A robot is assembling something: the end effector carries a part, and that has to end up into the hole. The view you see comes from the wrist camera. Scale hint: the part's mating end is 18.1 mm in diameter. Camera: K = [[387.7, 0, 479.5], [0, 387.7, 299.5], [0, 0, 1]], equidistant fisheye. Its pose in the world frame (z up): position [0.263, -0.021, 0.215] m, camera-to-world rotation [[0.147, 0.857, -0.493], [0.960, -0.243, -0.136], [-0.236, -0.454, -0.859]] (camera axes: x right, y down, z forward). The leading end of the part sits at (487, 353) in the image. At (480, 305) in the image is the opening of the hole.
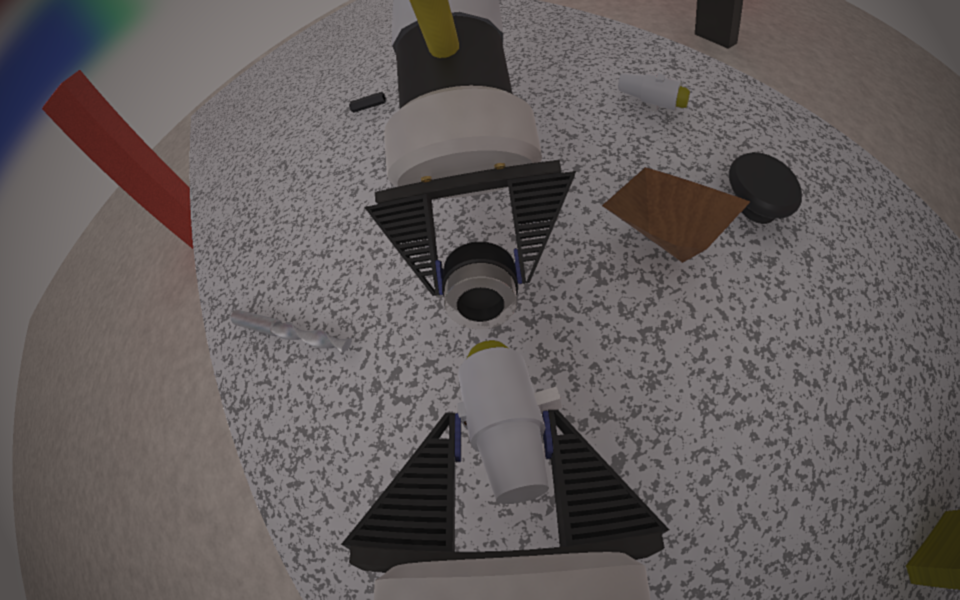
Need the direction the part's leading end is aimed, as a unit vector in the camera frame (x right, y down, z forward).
[-0.17, -0.67, 0.73]
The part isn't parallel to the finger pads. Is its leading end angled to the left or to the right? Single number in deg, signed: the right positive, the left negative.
-9
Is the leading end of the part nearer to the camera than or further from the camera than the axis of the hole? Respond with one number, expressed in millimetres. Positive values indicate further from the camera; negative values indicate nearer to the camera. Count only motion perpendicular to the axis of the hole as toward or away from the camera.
1
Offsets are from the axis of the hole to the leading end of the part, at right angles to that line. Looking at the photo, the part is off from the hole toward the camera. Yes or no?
No
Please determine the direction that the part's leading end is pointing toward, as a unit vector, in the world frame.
[-0.95, -0.10, -0.28]
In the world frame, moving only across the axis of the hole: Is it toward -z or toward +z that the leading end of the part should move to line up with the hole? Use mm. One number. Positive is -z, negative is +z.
-2
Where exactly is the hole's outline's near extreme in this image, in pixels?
(479, 287)
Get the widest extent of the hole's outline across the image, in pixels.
48 px
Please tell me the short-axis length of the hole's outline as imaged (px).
34 px
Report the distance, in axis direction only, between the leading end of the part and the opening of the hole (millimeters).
25 mm
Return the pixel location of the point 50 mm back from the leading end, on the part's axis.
(517, 472)
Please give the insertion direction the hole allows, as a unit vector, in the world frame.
[-0.95, 0.05, -0.31]
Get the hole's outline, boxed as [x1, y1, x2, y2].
[456, 287, 504, 321]
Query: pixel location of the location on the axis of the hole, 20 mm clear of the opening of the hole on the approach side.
(481, 340)
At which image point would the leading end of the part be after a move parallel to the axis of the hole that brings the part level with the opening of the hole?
(485, 307)
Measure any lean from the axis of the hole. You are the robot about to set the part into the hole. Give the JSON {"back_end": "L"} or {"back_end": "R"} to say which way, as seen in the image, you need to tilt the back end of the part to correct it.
{"back_end": "L"}
